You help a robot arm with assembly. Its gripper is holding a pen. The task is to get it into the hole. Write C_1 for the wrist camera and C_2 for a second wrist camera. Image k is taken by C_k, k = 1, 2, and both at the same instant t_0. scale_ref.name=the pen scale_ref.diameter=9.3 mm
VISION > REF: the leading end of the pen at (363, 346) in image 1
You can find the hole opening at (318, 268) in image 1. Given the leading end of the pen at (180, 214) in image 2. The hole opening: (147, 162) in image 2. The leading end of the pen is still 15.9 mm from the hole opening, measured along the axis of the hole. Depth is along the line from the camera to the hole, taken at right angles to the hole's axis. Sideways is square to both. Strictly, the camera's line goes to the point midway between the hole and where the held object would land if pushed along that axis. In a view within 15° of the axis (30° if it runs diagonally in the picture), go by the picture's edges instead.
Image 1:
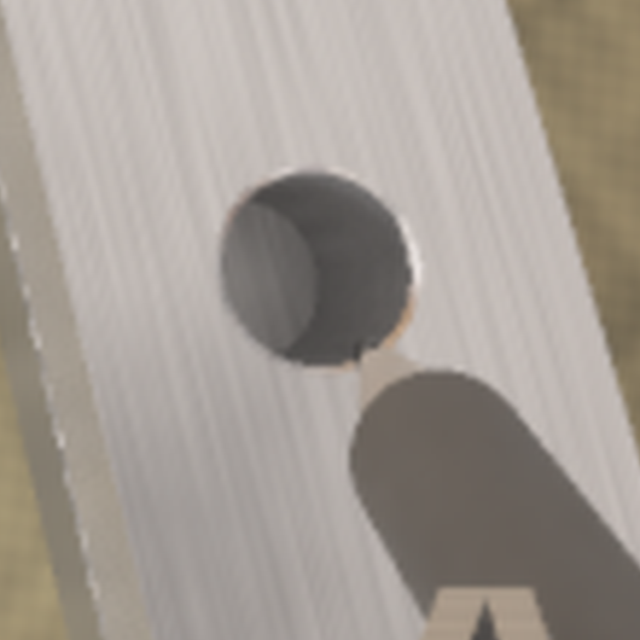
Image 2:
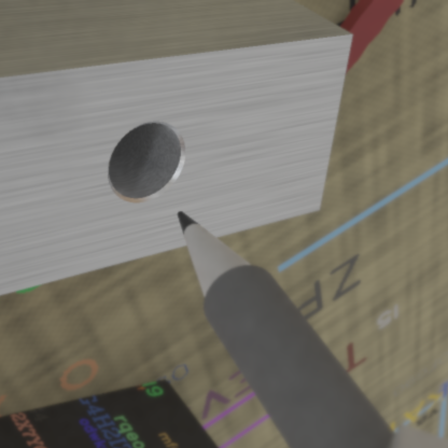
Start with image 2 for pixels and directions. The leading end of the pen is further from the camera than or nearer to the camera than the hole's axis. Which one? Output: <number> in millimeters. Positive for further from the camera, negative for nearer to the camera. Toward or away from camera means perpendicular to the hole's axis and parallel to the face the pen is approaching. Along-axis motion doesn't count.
-4.1
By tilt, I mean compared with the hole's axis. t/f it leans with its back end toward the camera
true
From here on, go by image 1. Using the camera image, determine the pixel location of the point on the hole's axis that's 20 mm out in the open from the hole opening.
(372, 259)
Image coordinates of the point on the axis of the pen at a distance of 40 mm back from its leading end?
(525, 587)
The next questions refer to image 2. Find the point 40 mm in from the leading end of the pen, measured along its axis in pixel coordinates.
(305, 390)
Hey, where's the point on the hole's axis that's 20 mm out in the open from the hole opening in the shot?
(225, 228)
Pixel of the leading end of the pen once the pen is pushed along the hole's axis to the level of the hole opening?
(119, 161)
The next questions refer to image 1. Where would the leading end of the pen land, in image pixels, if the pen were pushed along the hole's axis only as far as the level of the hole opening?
(320, 346)
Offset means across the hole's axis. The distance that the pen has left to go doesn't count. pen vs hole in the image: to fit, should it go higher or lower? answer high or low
high
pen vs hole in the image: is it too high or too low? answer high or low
low
